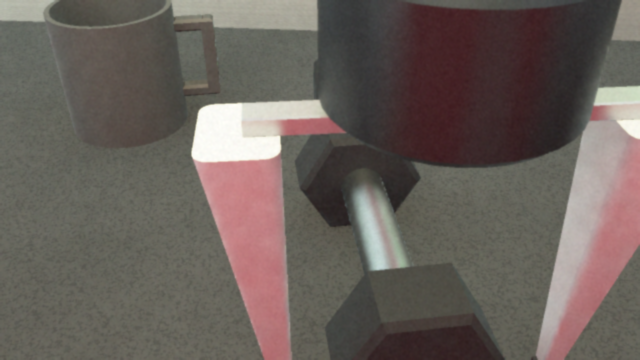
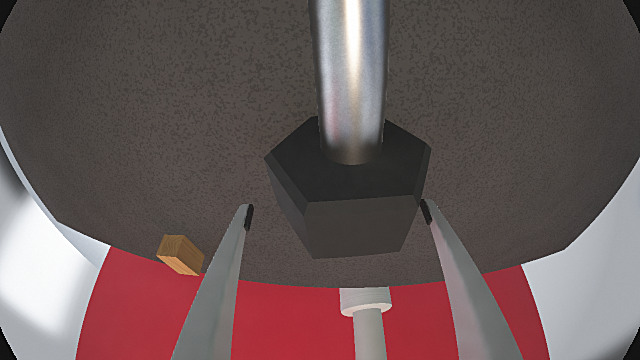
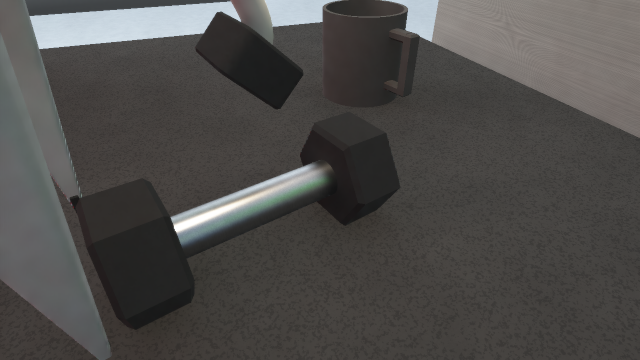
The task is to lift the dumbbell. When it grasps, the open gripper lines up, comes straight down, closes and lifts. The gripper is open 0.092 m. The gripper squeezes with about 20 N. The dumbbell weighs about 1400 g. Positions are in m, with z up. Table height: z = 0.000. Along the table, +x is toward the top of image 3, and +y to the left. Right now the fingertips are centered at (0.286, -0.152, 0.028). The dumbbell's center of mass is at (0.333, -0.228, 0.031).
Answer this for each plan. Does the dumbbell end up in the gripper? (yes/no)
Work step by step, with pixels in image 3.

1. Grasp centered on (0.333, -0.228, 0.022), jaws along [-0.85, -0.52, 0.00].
Open fingertips: (232, 179) and (295, 267)
Their height above the table: 0.022 m
Way in: clear.
The fingers overlap it by 0.021 m from their tips.
Width at the pads: 0.024 m
Once gripped, the pads press on it head-on.
Weight: about 1400 g
Center of mass: (257, 205), 0.000 m horizontally from the middle of where it's gripped
The pads can hold that.
Answer: yes
